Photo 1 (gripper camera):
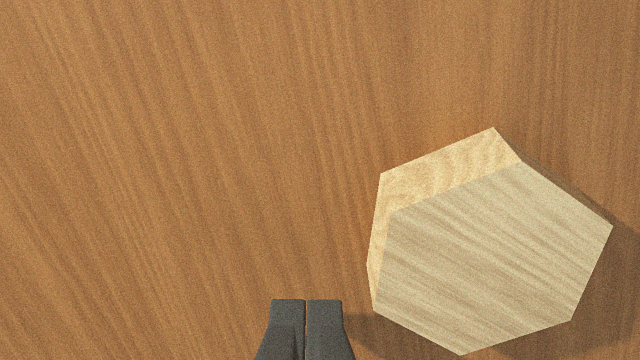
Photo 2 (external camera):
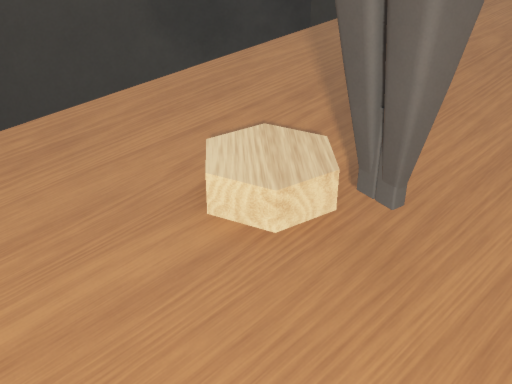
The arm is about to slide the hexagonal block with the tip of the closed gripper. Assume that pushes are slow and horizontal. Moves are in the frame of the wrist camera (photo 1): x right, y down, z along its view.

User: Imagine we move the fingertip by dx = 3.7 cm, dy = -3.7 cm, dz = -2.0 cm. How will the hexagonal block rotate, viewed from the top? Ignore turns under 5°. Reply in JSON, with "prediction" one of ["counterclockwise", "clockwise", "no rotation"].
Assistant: {"prediction": "clockwise"}

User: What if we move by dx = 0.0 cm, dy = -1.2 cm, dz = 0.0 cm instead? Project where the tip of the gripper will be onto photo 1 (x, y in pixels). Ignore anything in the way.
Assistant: [306, 267]
